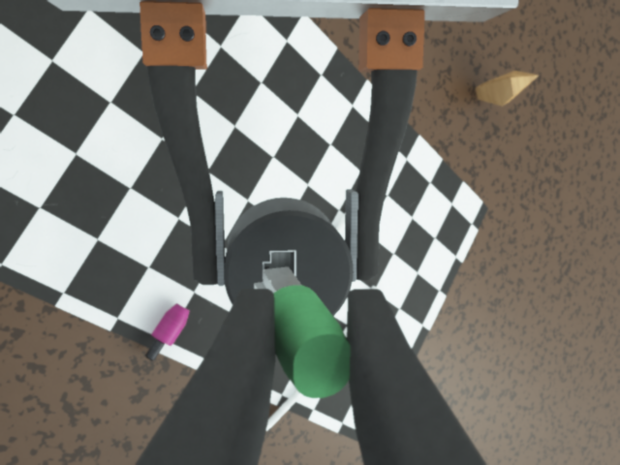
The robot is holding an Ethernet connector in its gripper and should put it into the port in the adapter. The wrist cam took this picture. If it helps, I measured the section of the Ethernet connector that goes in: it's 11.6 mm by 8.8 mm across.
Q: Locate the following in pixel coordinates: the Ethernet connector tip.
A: (275, 289)
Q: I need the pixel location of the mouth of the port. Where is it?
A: (283, 271)
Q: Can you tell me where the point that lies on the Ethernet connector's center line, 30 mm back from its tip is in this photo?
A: (311, 347)
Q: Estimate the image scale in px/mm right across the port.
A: 3.3
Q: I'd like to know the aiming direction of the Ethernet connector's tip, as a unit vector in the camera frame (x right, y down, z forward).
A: [-0.30, -0.30, 0.91]
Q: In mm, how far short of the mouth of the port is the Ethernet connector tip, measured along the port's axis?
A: 26 mm
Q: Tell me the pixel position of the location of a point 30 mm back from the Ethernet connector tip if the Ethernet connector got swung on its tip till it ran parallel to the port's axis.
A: (284, 337)
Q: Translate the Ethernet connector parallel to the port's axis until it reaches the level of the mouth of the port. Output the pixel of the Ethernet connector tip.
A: (270, 261)
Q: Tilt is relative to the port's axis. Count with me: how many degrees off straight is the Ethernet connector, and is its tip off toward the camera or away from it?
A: 7 degrees, toward the camera.
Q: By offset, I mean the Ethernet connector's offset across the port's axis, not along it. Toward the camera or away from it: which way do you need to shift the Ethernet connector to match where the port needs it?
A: Away
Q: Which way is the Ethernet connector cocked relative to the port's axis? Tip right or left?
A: left
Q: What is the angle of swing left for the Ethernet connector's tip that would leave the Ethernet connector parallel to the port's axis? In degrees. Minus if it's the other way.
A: -9
